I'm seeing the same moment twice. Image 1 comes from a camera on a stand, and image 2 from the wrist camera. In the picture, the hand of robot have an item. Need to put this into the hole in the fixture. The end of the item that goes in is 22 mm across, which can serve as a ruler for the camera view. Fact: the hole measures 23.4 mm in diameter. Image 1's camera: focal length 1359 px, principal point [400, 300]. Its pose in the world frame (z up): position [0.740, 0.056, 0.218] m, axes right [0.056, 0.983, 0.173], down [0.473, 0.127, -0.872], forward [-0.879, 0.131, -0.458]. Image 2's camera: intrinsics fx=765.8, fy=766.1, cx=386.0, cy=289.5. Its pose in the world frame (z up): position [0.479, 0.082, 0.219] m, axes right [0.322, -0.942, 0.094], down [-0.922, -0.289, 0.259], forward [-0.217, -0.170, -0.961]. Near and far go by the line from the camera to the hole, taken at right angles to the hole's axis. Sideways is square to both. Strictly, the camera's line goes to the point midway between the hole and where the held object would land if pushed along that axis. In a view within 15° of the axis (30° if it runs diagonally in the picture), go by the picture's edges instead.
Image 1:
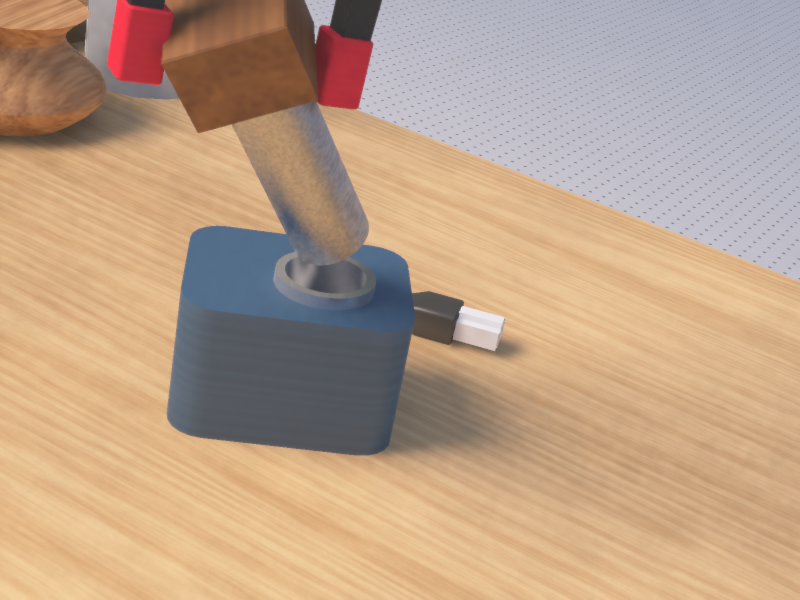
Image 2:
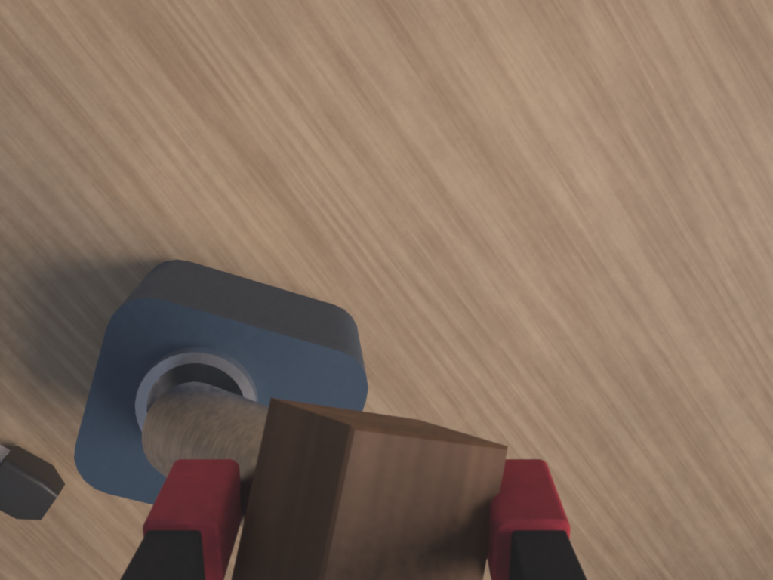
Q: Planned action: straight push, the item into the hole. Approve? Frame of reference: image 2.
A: Not yet. Tilt the item's back end 26° left and 22° away from the camera, pivoting on its leading end. Then guide it straight in.

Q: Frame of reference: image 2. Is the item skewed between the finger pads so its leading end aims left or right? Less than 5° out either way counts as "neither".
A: Left
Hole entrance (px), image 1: [326, 273]
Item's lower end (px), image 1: [331, 235]
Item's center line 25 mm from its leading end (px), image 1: [301, 172]
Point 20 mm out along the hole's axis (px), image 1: [336, 209]
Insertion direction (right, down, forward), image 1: [-0.17, 0.87, 0.46]
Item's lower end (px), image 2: [190, 430]
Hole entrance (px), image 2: [196, 408]
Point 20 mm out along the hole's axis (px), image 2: [183, 446]
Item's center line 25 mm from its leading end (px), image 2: [239, 455]
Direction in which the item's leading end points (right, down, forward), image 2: [-0.60, -0.05, 0.80]
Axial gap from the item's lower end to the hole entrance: 12 mm
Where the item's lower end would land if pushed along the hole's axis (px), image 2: [197, 408]
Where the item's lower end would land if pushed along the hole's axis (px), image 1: [325, 273]
